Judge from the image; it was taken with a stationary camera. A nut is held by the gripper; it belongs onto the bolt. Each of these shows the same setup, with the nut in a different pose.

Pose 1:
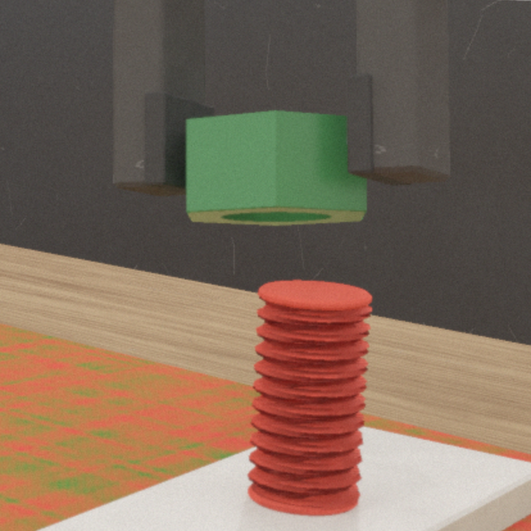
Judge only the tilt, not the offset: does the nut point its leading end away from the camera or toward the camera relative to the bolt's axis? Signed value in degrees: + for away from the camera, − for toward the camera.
-13

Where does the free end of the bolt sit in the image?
(315, 290)

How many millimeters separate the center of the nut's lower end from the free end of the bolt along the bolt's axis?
11 mm

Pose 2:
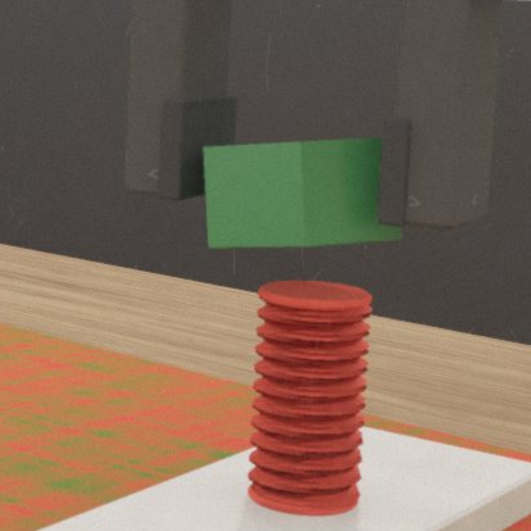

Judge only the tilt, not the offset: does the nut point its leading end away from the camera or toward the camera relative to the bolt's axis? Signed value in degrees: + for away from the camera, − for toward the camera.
-6

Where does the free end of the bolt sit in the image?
(315, 290)

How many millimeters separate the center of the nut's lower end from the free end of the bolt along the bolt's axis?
10 mm

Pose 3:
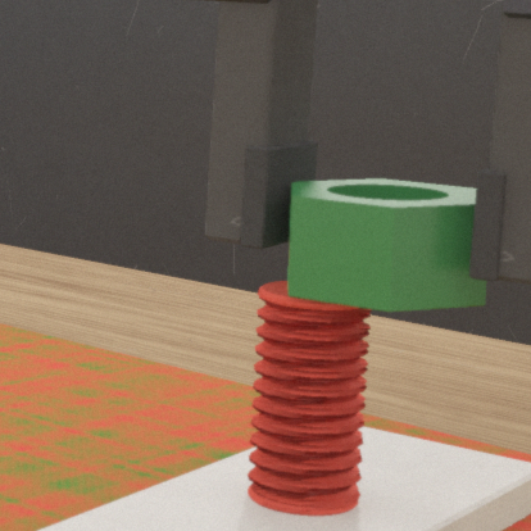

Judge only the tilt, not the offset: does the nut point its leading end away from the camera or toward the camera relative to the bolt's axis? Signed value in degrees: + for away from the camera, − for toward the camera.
0

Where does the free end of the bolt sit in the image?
(315, 290)

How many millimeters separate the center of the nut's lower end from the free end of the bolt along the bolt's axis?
1 mm

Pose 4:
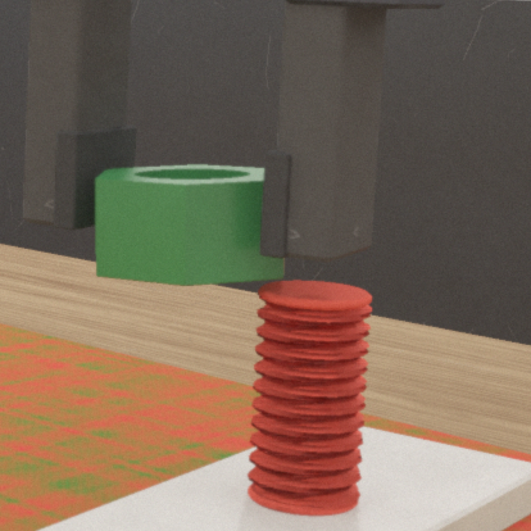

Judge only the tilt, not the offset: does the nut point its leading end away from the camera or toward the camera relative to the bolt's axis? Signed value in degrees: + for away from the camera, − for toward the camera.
-1

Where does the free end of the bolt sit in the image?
(315, 290)

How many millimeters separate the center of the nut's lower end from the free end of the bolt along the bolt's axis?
1 mm

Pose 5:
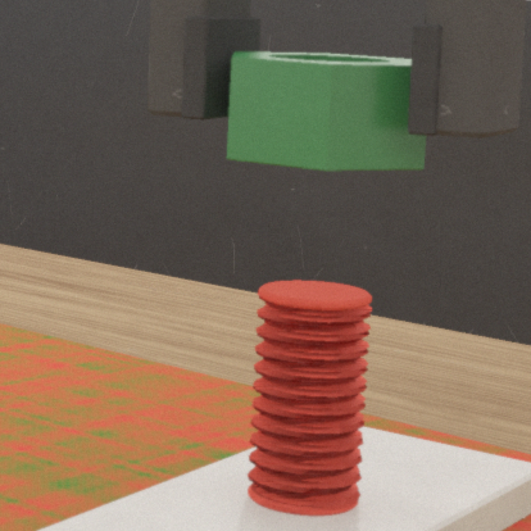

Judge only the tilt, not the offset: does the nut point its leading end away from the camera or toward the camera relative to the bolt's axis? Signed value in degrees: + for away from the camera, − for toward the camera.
0

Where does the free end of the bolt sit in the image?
(315, 290)

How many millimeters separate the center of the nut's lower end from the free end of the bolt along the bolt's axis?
27 mm

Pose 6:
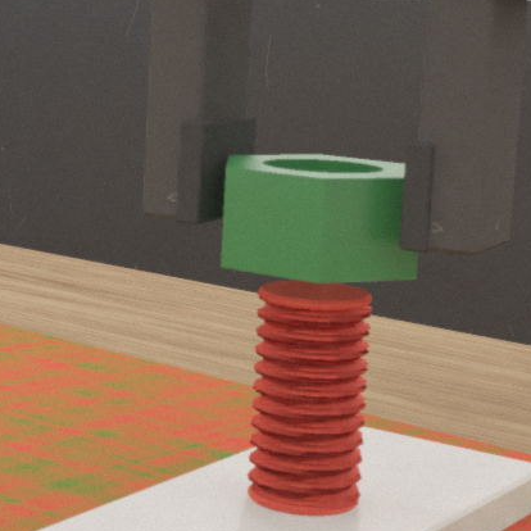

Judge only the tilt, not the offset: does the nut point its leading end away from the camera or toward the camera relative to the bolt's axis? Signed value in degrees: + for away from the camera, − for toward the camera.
0

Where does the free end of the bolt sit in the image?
(315, 290)

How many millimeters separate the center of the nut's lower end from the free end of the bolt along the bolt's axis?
5 mm
